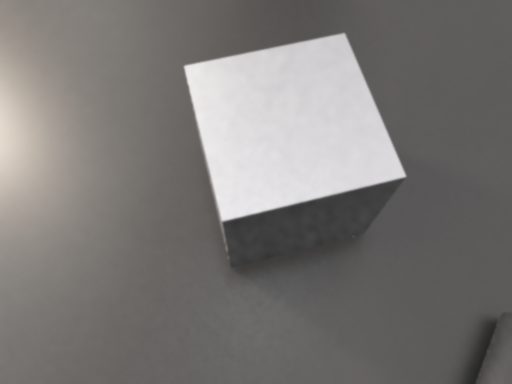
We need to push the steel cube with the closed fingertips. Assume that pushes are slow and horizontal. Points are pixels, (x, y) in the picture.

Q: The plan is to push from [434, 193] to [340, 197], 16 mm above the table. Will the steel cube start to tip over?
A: No.
